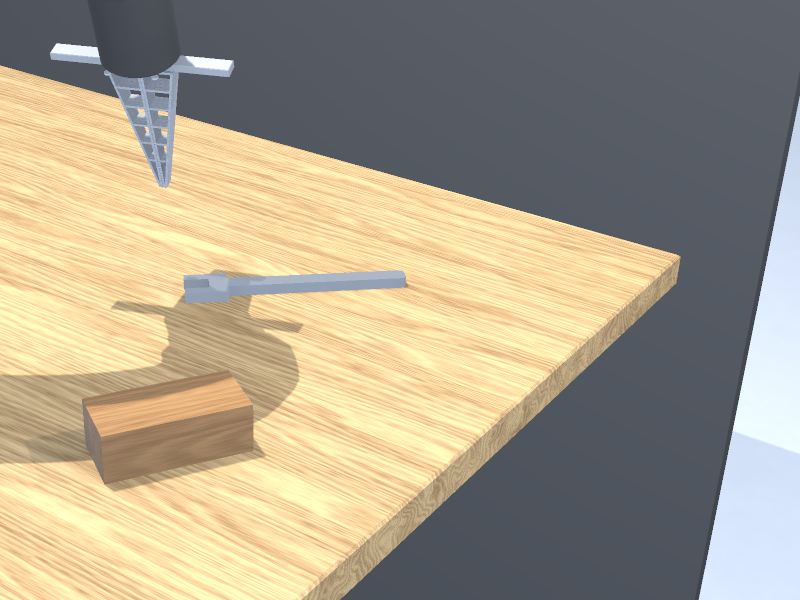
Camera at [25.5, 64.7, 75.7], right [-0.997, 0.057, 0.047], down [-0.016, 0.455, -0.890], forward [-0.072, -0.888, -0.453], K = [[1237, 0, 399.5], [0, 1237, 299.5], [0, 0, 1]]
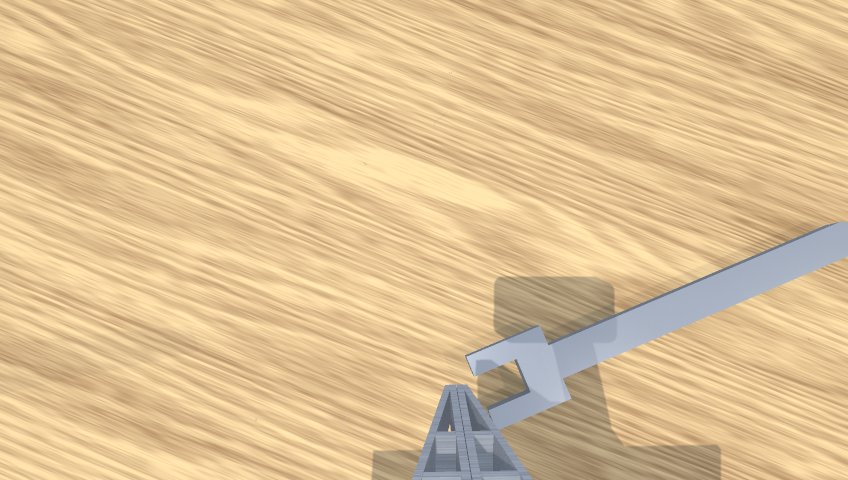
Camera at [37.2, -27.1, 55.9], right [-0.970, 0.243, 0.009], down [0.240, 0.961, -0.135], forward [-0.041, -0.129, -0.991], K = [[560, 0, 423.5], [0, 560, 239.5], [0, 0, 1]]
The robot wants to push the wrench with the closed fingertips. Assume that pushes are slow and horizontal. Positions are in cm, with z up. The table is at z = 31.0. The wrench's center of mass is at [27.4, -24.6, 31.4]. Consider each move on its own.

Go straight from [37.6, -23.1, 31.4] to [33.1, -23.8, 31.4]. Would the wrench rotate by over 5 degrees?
No.

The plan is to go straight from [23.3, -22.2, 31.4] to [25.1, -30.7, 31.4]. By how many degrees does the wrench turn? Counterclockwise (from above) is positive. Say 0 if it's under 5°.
41
